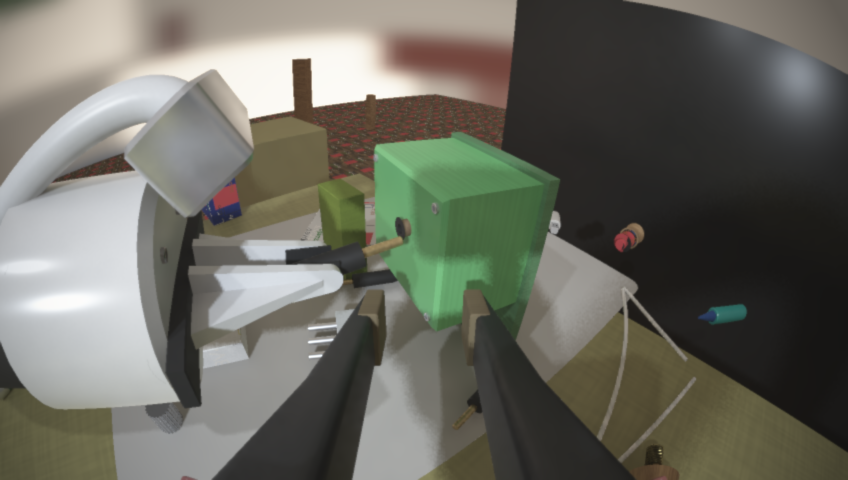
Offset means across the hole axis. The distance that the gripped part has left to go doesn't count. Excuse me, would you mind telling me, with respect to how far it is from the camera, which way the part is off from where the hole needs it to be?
Too near the camera

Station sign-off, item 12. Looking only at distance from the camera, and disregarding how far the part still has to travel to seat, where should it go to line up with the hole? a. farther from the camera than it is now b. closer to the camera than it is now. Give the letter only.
a

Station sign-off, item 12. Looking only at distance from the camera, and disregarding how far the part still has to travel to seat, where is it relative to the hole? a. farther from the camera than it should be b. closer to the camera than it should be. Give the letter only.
b

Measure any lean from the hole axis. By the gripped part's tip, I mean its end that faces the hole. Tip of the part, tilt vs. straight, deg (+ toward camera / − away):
6°

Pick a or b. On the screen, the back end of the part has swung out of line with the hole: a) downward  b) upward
a

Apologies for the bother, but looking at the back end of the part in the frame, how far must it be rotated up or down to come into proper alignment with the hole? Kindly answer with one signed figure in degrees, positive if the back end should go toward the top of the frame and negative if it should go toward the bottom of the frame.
+6°

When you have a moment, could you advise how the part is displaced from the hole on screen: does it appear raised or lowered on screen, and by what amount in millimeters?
Lowered, 4.9 mm
